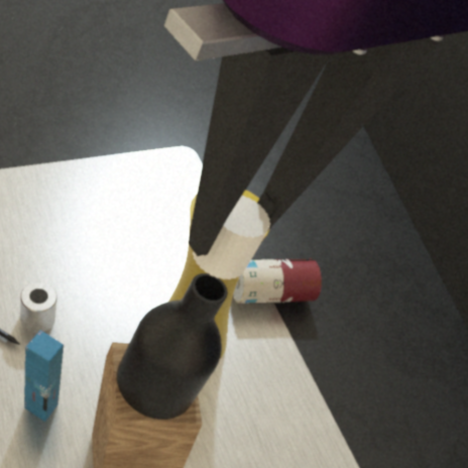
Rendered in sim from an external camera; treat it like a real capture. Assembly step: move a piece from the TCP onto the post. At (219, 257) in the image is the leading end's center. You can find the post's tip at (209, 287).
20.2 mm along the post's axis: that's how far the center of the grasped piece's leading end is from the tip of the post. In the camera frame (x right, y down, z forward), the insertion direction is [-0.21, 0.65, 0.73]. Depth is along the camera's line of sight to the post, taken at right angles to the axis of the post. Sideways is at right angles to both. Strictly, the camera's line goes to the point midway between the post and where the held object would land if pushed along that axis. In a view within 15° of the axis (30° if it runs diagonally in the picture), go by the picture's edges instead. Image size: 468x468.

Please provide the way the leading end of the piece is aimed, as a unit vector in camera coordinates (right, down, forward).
[-0.22, 0.68, 0.70]
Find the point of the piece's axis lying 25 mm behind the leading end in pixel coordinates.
(240, 217)
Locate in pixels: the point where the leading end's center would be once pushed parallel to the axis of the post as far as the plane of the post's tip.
(203, 285)
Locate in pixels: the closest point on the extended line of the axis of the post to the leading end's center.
(225, 260)
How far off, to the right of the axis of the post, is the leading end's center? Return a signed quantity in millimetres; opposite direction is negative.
-2.9
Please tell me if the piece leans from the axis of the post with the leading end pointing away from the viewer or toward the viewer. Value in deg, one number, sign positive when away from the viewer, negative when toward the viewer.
-2
